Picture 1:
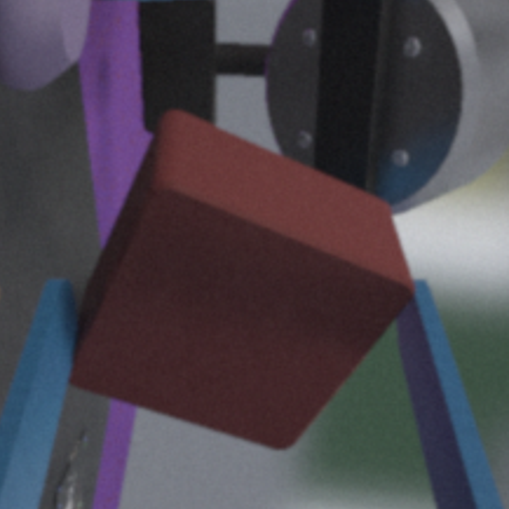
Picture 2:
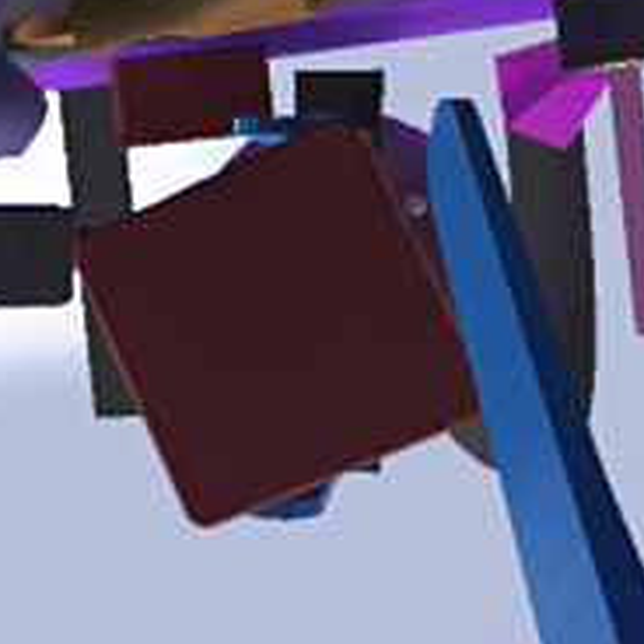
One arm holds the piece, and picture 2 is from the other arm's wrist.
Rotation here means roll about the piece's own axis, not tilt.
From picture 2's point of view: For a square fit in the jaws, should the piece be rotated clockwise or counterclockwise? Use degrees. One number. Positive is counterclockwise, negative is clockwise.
-26
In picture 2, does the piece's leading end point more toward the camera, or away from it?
Toward
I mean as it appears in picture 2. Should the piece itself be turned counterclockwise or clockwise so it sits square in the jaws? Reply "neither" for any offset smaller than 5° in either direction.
Clockwise
